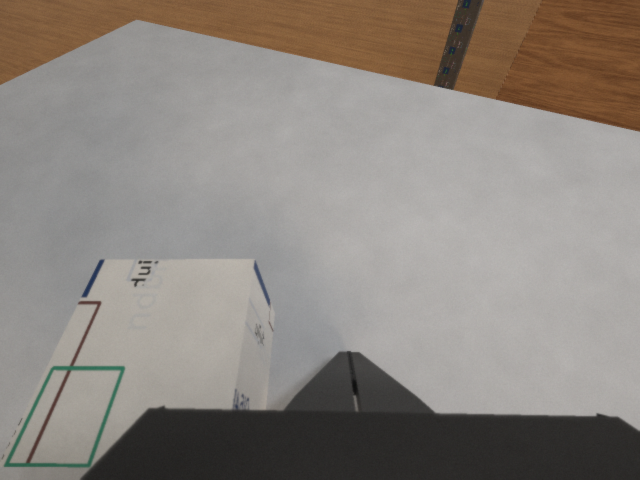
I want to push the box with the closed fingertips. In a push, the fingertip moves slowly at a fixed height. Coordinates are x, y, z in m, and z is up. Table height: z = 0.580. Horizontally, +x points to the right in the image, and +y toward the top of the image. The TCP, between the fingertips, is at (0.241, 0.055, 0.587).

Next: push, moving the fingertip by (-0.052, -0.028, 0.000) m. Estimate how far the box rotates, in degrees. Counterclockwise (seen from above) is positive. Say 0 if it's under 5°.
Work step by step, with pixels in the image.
The push goes from (348, 357) to (230, 426).
In the image, it goes mostly left.
The center of mass is at (182, 364). Projected to the push's height, it's at (200, 375).
The push's line passes below the center of mass.
Pushing left, below the center of mass, turns it clockwise.
Answer: -39

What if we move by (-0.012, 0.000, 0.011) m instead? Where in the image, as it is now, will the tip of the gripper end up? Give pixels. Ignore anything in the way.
(322, 350)

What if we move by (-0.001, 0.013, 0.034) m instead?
(348, 303)
